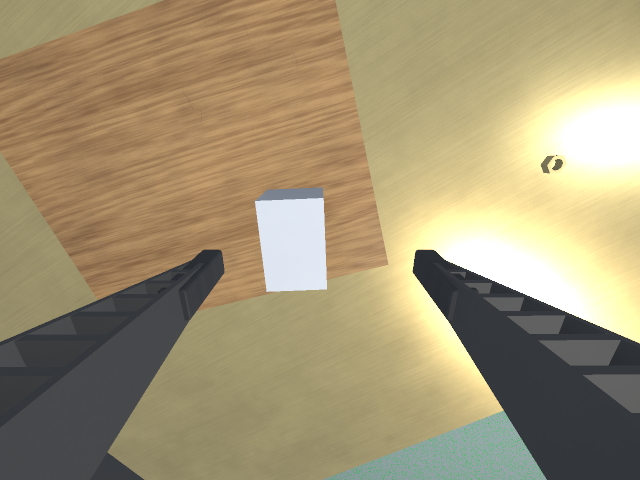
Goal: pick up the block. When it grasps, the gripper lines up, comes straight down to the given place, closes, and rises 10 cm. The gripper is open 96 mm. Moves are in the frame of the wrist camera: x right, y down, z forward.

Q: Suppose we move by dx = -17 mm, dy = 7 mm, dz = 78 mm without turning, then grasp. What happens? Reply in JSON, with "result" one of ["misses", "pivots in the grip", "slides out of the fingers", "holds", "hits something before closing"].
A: {"result": "holds"}
